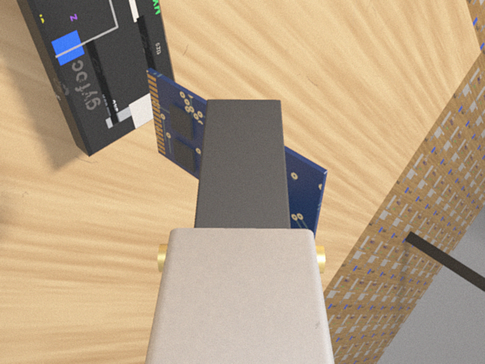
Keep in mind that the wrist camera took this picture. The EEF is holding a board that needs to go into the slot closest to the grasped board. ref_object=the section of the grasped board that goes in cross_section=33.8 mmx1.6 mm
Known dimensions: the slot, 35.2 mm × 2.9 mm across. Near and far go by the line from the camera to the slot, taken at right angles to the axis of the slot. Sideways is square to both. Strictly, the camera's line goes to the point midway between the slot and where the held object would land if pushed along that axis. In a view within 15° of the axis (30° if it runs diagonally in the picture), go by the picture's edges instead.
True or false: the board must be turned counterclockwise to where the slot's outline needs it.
True
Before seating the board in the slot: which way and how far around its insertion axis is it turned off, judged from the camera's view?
clockwise 3.4°
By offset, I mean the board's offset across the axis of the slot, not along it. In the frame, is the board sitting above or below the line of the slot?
Above
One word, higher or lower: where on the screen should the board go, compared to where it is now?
lower
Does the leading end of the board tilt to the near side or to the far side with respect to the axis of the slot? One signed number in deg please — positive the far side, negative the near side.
-6.1
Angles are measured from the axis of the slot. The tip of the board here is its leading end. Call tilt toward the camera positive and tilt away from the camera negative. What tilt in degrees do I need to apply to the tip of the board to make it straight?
-6.1°
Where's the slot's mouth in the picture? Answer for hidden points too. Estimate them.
(103, 85)
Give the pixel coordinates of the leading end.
(154, 112)
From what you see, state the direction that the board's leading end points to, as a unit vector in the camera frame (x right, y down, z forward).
[-0.75, -0.49, 0.45]
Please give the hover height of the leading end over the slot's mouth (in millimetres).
28.3 mm
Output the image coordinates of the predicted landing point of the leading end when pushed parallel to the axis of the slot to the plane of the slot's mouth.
(106, 79)
